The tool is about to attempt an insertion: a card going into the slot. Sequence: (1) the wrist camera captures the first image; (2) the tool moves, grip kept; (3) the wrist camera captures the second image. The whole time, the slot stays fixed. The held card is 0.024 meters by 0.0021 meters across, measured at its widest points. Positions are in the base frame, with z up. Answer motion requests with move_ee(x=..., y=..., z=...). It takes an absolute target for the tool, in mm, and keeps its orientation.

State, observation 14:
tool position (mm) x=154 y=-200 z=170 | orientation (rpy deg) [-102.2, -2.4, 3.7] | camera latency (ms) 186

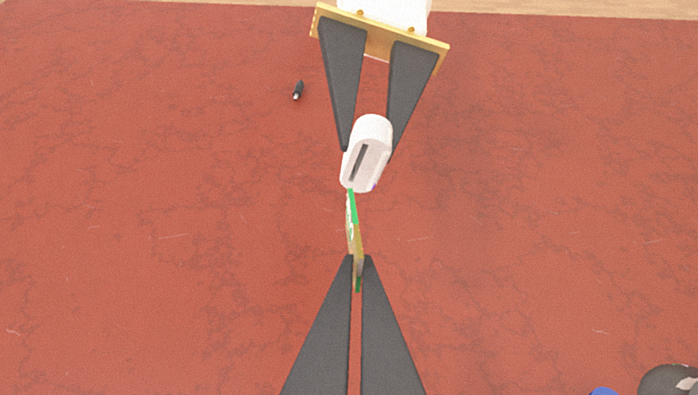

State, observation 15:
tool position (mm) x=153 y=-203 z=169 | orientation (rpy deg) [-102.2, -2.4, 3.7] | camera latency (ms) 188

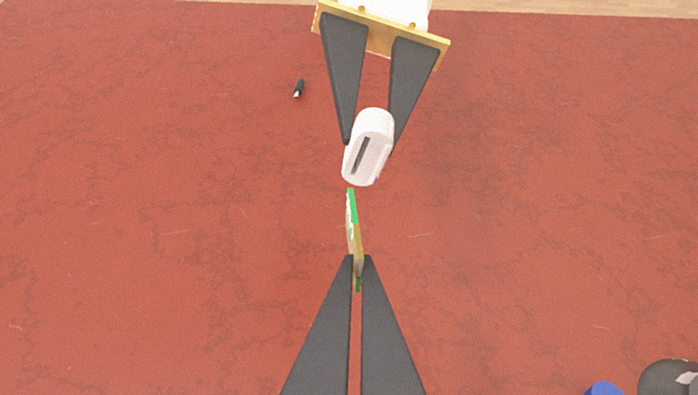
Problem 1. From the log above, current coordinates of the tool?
x=153 y=-203 z=169
